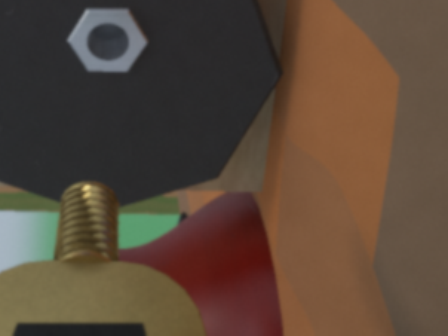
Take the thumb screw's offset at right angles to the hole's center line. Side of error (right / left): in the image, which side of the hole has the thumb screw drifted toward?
Left
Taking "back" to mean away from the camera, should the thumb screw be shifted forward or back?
forward
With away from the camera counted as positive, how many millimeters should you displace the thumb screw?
-4 mm
